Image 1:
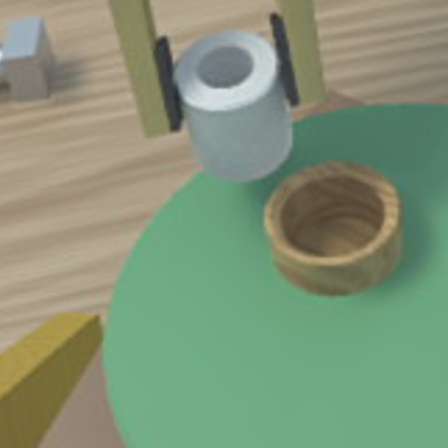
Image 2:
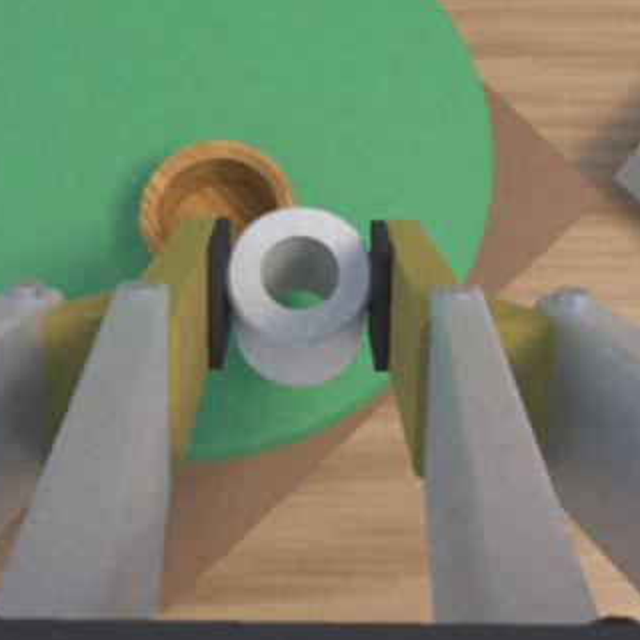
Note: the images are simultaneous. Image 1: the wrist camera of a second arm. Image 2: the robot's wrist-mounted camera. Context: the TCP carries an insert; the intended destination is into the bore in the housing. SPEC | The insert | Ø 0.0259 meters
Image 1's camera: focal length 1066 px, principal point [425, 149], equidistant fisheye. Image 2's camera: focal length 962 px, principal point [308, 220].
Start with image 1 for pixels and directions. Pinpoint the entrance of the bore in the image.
[331, 210]

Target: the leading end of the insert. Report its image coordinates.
[242, 141]

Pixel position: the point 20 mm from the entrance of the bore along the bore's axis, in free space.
[322, 154]

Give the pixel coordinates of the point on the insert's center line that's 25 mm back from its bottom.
[227, 77]

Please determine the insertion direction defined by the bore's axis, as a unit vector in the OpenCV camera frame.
[0.03, 0.69, 0.73]

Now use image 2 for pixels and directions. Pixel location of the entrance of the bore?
[217, 210]

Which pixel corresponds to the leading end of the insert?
[299, 323]

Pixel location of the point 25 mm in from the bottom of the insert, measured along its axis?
[299, 279]

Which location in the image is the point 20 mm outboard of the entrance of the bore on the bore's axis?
[208, 176]

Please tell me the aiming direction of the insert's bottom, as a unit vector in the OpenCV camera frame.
[-0.01, 0.41, 0.91]

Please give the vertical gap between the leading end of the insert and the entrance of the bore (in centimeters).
0.4 cm

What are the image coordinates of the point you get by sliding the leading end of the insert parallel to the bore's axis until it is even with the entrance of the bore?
[299, 328]

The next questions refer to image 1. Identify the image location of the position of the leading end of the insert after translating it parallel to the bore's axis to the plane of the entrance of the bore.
[245, 153]

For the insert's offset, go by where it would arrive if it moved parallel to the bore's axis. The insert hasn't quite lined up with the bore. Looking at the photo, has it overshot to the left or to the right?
It has overshot to the left.

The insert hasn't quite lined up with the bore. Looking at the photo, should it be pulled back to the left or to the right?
It should be pulled back to the right.

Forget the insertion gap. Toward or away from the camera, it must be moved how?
Toward the camera

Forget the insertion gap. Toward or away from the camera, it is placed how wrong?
Too far away from the camera

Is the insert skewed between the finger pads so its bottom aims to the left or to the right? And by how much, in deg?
0.0 deg

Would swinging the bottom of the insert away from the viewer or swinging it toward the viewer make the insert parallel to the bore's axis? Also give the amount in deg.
Toward, 5.6 deg
